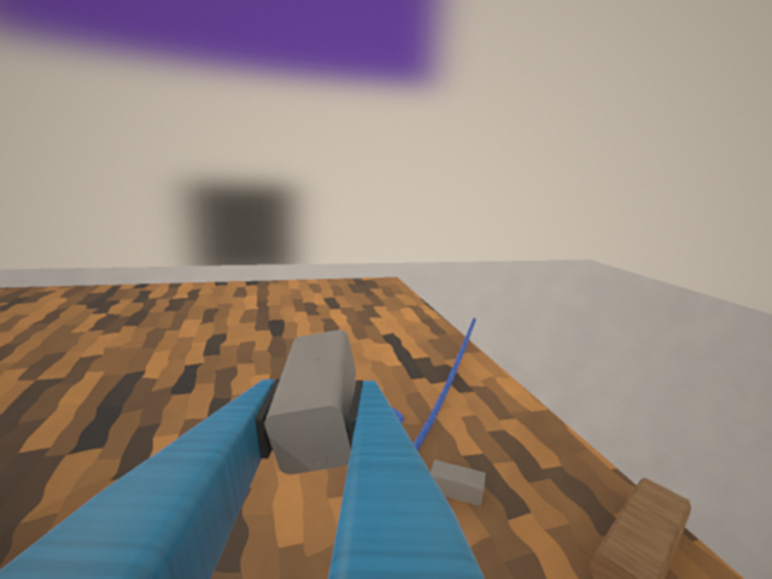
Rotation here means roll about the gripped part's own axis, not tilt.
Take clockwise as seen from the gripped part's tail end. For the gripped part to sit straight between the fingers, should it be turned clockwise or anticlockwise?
Clockwise
